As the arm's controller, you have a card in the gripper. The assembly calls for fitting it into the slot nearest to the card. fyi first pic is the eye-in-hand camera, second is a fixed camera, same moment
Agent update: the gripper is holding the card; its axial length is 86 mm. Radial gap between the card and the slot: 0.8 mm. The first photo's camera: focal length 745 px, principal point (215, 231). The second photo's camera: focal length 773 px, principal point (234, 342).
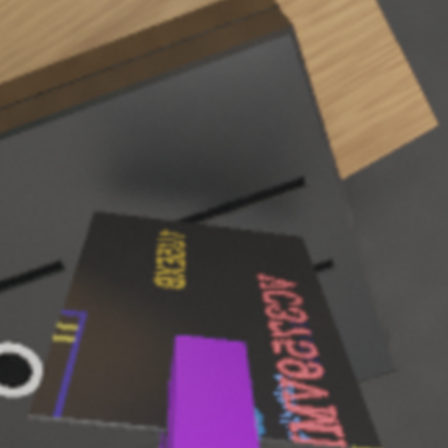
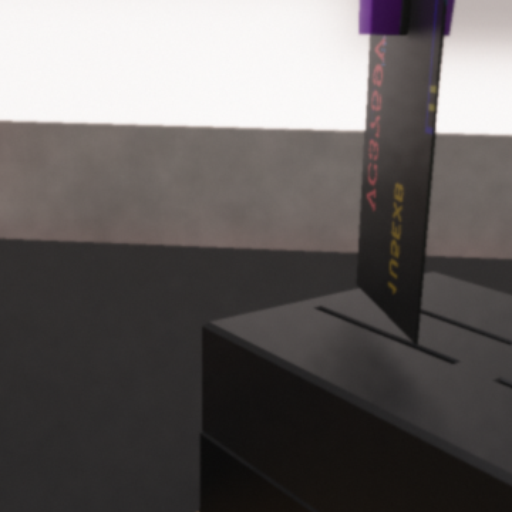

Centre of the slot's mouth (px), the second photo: (380, 332)
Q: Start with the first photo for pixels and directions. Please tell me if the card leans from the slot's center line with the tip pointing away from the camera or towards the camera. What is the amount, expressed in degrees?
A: 1 degree away
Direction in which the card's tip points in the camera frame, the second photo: [0.01, 0.93, 0.36]
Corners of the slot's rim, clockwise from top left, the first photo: (107, 245), (303, 178), (306, 186), (110, 253)
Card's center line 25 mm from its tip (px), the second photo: (389, 227)
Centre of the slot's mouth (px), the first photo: (205, 216)
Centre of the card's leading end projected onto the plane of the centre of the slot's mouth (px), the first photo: (199, 214)
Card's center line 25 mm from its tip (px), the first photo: (201, 265)
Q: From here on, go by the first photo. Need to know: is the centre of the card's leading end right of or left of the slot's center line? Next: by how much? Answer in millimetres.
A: 1.6 mm left
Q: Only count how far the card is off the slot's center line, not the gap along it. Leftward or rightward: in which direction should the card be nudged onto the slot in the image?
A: Rightward
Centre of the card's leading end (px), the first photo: (199, 225)
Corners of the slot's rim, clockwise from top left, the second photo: (315, 307), (321, 306), (458, 361), (452, 363)
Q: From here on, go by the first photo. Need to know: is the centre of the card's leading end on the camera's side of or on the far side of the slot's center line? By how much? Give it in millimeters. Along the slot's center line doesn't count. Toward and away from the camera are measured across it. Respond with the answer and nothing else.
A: 0.6 mm to the camera's side
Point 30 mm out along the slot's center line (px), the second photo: (389, 233)
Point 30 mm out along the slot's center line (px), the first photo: (207, 266)
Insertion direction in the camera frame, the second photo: [-0.02, 0.93, 0.36]
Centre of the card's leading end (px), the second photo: (383, 311)
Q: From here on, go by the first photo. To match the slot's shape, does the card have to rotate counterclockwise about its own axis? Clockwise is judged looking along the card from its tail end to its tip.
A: Yes
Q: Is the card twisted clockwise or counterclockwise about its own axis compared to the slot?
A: Clockwise
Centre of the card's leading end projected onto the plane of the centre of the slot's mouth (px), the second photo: (381, 334)
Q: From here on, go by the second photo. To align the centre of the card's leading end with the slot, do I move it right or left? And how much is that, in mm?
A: 0.3 mm left
